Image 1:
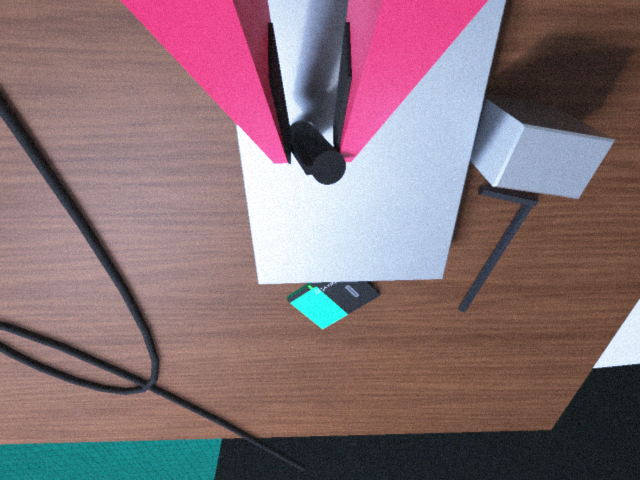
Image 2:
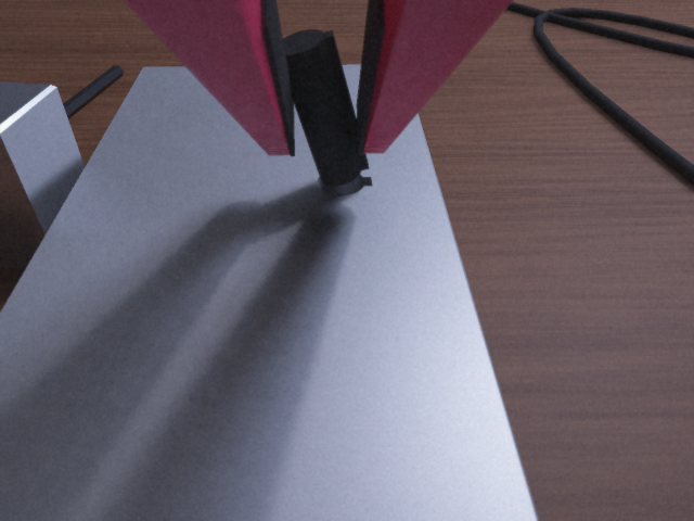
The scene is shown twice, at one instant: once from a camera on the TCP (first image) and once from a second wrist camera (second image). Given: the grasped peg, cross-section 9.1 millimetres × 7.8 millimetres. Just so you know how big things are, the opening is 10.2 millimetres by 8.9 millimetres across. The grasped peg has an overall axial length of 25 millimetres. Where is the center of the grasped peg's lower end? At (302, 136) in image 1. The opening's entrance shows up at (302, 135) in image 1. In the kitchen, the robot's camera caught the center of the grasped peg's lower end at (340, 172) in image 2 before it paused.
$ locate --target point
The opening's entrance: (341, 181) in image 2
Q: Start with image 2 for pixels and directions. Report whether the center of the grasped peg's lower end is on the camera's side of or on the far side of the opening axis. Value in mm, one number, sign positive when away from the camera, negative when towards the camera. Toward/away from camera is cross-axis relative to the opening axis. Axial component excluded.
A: -1

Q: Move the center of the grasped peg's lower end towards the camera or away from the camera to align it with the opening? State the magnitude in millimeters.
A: away, 1 mm
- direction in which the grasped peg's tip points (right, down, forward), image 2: [0.24, 0.68, 0.69]
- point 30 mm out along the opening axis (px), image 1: (300, 185)
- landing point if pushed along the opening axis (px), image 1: (302, 132)
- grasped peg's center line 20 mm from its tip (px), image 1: (323, 160)
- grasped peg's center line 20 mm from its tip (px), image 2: (308, 70)

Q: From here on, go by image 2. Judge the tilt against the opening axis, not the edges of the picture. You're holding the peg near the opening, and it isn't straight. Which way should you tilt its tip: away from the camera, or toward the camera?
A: toward

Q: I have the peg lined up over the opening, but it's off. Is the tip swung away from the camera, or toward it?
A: Away from the camera.
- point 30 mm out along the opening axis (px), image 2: (340, 12)
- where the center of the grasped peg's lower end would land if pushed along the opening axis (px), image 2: (340, 184)
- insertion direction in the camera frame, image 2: [-0.01, 0.75, 0.66]

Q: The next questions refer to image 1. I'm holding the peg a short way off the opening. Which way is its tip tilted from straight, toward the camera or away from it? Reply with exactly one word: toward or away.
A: away

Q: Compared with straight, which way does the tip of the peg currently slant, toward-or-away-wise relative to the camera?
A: Away from the camera
